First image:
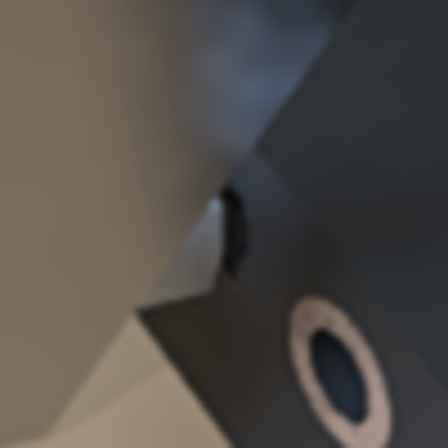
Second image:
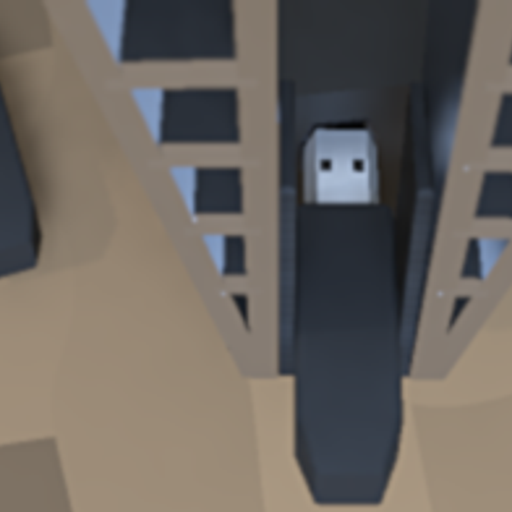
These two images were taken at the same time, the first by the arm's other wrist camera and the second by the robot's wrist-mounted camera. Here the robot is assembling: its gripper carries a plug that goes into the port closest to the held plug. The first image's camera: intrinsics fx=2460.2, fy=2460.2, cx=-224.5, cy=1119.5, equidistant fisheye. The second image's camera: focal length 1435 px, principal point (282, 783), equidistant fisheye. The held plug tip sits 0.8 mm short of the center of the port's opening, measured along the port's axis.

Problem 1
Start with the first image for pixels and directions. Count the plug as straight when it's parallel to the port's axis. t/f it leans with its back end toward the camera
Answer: false
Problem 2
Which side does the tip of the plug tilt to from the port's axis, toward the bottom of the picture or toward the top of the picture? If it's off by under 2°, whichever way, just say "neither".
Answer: Down
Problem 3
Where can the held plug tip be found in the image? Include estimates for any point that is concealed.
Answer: (198, 208)
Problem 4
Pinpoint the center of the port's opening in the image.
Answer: (208, 204)
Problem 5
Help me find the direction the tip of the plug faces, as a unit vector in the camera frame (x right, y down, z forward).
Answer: [0.95, -0.30, 0.09]
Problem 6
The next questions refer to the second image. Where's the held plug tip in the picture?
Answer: (340, 149)
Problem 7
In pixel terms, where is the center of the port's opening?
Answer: (338, 144)
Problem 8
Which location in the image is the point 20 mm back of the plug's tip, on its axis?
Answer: (344, 287)
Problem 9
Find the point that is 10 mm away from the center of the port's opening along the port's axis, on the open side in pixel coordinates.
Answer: (355, 210)
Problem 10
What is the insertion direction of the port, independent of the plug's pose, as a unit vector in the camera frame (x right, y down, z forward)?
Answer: [-0.17, -0.95, 0.27]
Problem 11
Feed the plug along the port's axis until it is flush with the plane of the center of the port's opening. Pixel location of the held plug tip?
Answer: (338, 144)
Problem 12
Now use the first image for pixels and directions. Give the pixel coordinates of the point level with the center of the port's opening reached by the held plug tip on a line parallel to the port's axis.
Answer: (208, 204)
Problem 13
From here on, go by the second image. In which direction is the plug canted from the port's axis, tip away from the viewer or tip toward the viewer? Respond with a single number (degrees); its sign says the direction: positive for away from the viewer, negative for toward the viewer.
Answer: 3
